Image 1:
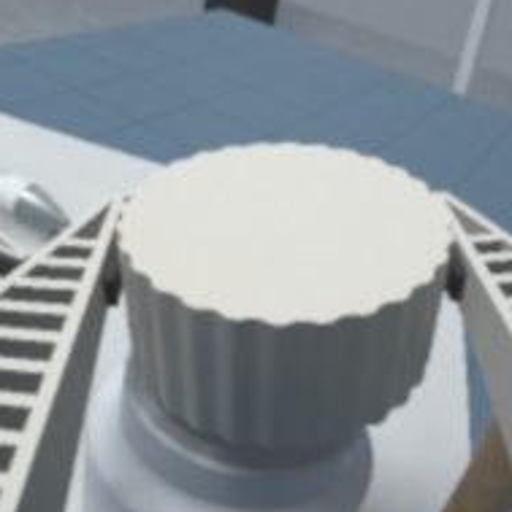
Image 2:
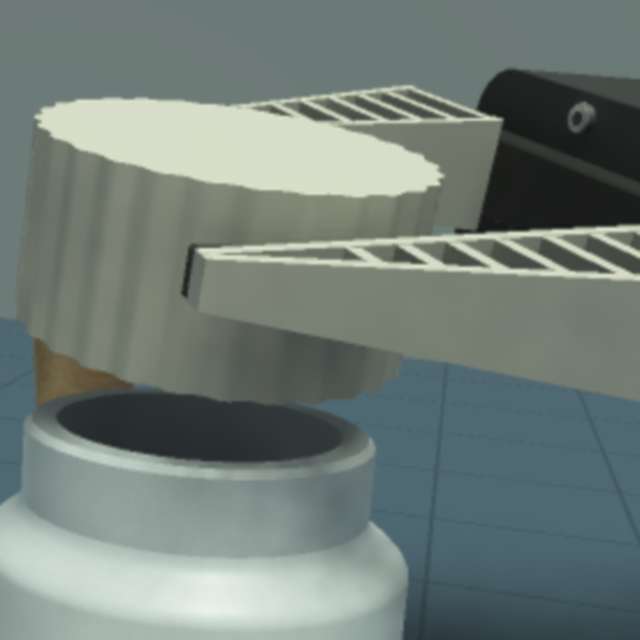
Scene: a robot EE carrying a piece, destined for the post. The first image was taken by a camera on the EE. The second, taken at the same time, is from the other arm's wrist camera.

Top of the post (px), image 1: (250,377)
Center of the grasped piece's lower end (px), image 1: (280,335)
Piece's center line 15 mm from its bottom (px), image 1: (283,272)
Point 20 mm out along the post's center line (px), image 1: (272,303)
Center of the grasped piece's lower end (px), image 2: (205,326)
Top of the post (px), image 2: (198,423)
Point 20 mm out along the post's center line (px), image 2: (208,285)
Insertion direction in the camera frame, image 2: [-0.05, 0.98, 0.19]
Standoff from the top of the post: 14 mm
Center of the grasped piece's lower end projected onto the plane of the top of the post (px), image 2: (198,418)
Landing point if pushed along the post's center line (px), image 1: (265,384)
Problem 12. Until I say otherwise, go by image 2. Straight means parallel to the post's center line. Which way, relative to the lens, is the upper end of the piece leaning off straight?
Toward the lens
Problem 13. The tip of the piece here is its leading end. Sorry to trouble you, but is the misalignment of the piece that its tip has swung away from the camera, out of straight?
Yes
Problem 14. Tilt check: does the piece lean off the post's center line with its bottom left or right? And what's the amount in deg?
5.2 deg left
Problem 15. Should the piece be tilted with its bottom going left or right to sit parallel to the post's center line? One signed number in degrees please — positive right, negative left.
5.2
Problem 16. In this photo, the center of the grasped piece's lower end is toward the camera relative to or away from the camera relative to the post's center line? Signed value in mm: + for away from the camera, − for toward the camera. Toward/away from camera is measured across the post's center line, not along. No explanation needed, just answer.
3
